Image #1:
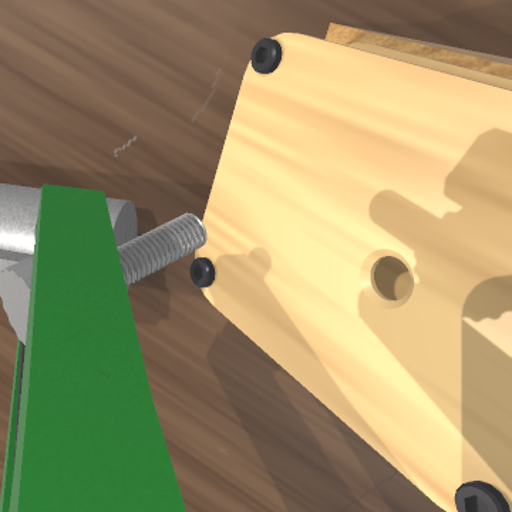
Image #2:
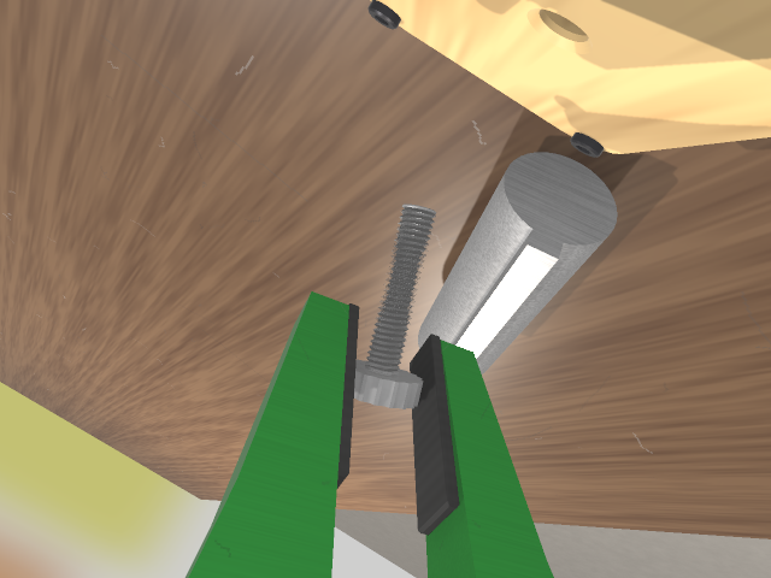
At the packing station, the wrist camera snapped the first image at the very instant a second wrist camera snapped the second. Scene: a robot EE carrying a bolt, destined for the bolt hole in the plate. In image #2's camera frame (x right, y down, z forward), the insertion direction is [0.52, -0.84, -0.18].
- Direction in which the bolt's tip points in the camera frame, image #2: [0.23, -0.97, -0.02]
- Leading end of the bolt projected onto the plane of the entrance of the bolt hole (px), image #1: (324, 224)
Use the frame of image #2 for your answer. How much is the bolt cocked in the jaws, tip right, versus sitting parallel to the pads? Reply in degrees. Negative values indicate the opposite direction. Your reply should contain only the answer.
-8.2
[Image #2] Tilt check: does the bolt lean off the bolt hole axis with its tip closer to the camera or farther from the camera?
Farther
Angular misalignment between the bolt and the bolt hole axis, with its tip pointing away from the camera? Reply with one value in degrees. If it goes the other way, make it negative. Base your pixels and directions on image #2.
9.0
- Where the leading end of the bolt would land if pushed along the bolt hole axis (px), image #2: (517, 47)
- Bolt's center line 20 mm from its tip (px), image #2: (391, 325)
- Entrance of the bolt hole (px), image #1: (385, 278)
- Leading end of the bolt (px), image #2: (419, 208)
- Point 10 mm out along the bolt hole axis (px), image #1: (342, 282)
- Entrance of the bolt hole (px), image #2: (559, 32)
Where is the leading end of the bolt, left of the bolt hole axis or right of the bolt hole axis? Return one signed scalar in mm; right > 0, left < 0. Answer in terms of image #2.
-4
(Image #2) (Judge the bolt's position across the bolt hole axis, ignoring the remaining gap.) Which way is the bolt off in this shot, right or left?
It's off to the left.
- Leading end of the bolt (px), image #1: (194, 229)
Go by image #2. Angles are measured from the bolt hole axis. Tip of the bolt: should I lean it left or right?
Right.
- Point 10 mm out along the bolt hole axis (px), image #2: (516, 101)
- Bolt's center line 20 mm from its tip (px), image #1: (94, 281)
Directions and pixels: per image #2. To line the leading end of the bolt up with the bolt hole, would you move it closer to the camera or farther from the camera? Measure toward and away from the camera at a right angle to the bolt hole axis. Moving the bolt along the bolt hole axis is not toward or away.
Closer
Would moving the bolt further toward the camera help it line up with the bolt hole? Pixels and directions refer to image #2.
Yes
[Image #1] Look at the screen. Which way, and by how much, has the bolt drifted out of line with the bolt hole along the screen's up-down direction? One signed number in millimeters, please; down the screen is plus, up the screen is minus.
-10 mm
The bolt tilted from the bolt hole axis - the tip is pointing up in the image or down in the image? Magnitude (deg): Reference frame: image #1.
20.3 degrees up
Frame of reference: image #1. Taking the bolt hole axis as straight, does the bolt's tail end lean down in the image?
Yes
